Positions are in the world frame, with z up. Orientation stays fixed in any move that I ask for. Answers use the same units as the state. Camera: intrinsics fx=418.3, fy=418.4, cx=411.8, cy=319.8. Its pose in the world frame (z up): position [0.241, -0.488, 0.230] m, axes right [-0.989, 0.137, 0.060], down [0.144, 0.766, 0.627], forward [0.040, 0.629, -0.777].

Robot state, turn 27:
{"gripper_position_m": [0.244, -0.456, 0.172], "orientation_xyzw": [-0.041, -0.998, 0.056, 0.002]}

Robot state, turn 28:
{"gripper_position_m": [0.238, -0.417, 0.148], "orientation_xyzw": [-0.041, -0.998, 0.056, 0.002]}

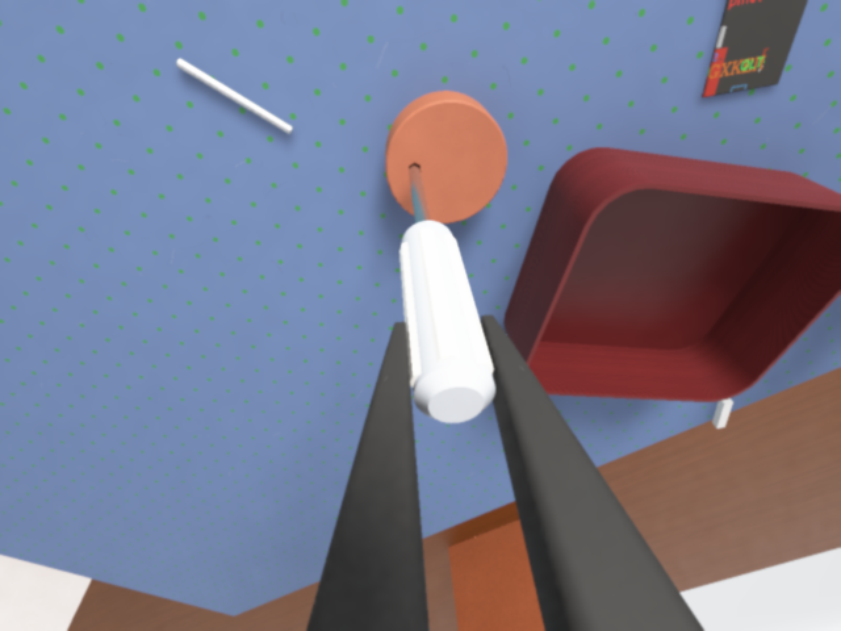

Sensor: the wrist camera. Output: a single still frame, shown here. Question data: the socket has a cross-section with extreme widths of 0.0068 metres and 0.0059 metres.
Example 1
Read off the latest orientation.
[-0.041, -0.998, 0.056, 0.002]
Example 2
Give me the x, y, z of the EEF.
[0.238, -0.417, 0.148]
